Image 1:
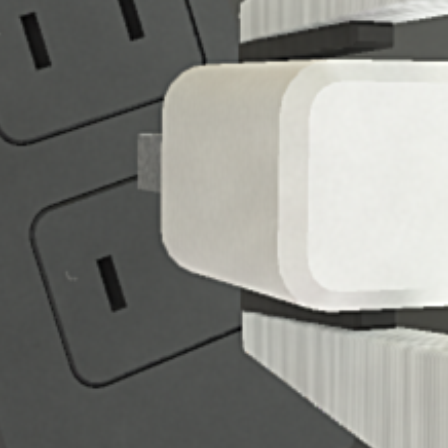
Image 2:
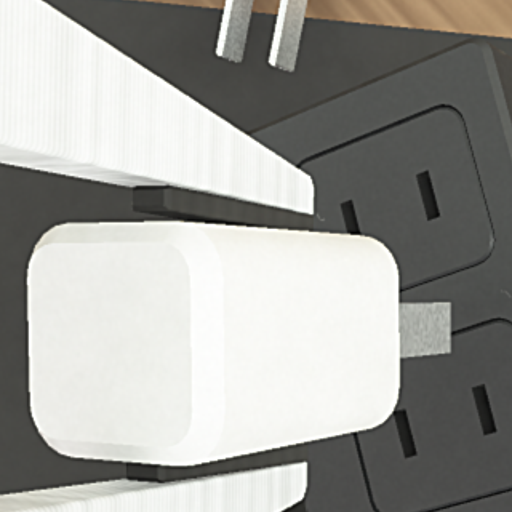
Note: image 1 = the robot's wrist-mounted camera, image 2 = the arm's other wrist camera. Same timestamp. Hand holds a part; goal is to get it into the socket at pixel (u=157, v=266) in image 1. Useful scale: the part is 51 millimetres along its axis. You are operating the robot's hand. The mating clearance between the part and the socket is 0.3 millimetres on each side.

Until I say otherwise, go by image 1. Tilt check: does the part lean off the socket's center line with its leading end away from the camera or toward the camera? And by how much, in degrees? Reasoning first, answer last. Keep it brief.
If it were straight, the part would be seen about 23° from end-on
It's seen about 21° from end-on
Its rear end leans 23 - 21 = 2° toward the camera, so its leading end points away from the camera
=> Away, 2 degrees
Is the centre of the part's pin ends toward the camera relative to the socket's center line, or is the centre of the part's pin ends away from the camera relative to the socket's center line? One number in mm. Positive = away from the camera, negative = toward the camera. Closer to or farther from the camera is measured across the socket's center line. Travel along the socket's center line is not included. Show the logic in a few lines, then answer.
Image 1: leading end at [194, 160], socket at [157, 266]
Image 2: leading end at [403, 326], socket at [444, 421]
Let g be the gap along the axis, d the offset away from image 1's camera, and s the offset downward in image 1
s ≈ -12.9 mm
In image 1 it looks 2.6 mm out along the axis: 0.37 g + 0.92 d + 0.09 s = 2.6
In image 2 it looks 3.8 mm out along the axis: 0.44 g - 0.87 d + 0.19 s = 3.8
Solving: g = 12.4 mm, d = -0.9 mm
=> -0.9
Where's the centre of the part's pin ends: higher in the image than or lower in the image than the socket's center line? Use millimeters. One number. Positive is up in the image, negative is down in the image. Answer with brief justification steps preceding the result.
Leading end at [194, 160], socket at [157, 266]
Gap along the axis ≈ 12.3 mm
Pushed straight in, it lands at [155, 162]
Its miss has a component of 103.7 px up in the image
Scale that way ≈ 8.04 px/mm
Offset = 103.7 / 8.04 = 12.9 mm
=> 12.9
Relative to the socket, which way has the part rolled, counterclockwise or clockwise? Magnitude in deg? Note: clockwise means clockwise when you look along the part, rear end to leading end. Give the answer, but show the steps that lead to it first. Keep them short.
Across its leading end, its midline runs from [194, 187] to [194, 133]
Matched to the socket, that would run from [201, 186] to [187, 135]
So it's rolled about 18° clockwise
=> Clockwise, 18 degrees
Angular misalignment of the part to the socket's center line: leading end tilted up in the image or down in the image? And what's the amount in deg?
Up, 3 degrees
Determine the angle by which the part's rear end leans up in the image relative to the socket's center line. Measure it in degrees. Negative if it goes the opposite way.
-3
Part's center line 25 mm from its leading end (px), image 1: [281, 171]
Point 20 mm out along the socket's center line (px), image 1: [223, 274]
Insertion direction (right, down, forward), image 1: [-0.44, 0.03, 0.90]
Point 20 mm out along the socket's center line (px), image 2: [371, 430]
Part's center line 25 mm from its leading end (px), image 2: [286, 333]
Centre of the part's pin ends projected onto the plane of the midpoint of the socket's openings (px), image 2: [445, 328]
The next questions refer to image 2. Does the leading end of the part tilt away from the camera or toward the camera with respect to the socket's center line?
Toward
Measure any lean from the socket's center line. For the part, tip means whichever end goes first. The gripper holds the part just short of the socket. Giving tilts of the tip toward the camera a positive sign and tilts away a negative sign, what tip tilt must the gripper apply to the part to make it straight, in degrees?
-2°
